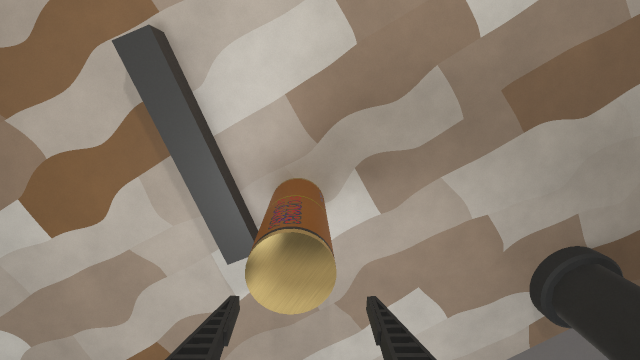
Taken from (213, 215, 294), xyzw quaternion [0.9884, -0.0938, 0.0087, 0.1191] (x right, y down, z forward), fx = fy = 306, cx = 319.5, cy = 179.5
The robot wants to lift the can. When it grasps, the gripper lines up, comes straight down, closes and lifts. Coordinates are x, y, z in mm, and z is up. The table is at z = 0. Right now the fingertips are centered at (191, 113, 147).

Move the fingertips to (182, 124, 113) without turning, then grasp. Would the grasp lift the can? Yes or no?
Yes
